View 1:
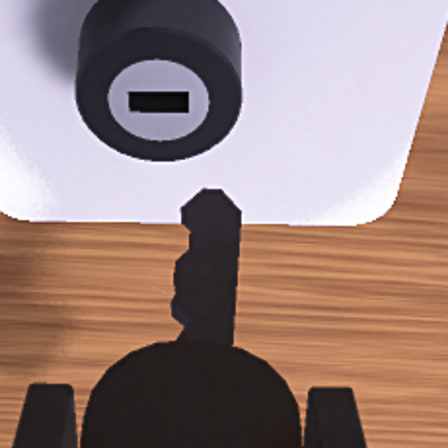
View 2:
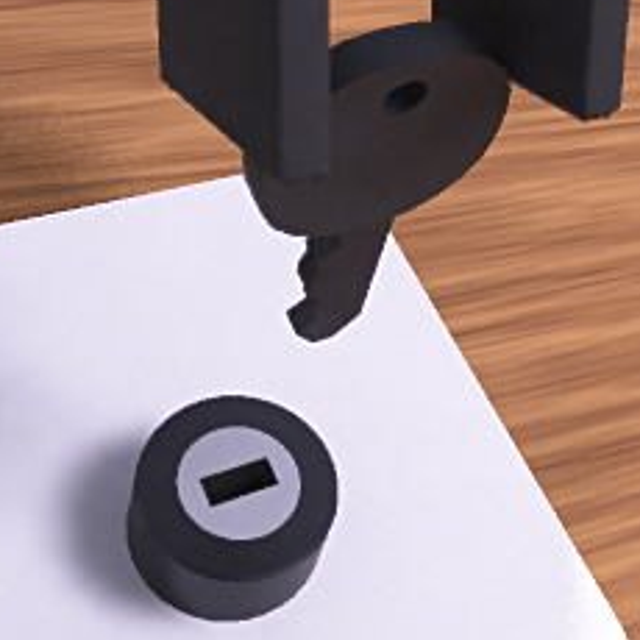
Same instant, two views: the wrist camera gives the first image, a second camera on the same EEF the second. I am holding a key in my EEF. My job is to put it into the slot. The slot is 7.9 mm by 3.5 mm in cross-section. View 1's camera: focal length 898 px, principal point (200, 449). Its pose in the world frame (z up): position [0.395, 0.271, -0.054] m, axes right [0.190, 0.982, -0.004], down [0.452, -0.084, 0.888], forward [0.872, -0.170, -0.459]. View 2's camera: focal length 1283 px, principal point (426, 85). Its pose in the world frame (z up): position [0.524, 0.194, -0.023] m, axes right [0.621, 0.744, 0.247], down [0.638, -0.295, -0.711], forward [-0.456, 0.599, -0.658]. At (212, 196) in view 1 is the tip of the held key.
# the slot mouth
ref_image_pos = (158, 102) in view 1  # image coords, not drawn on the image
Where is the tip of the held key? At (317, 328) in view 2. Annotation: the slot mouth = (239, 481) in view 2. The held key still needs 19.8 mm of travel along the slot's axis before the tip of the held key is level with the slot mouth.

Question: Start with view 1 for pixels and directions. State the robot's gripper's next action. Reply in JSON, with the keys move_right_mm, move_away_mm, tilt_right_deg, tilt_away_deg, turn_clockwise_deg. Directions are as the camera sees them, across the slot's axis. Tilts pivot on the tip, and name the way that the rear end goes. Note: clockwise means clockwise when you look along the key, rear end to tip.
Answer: {"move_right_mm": -6.8, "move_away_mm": 3.9, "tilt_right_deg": 4, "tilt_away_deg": -4, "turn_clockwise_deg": 0}
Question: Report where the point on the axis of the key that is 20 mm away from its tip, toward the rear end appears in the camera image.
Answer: (199, 344)
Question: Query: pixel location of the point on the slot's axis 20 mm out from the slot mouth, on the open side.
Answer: (154, 219)
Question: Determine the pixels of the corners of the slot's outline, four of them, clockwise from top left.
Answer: (127, 90), (188, 91), (188, 112), (129, 112)
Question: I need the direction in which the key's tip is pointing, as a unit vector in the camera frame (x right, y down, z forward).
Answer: [0.07, -0.92, 0.40]
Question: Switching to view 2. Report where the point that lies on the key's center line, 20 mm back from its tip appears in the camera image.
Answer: (352, 215)
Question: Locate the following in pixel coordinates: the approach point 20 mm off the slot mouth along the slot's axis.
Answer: (270, 377)
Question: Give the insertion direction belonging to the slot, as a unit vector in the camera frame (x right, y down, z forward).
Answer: [-0.25, 0.71, 0.66]
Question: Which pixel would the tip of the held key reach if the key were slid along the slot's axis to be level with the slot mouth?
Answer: (283, 432)
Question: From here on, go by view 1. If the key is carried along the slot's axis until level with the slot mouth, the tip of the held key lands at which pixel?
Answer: (211, 78)
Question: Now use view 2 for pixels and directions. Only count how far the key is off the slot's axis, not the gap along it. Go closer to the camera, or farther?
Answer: Closer.
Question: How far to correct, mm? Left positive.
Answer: 3.0 mm
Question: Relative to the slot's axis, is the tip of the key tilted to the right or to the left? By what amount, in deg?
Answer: right, 1 degree
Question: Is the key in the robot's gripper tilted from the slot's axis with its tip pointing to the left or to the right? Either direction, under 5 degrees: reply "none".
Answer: none
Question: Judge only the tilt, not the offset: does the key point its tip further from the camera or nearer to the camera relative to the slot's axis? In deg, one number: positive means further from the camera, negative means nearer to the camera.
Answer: 6
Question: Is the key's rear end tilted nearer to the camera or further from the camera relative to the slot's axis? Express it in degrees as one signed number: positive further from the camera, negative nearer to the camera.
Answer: -6
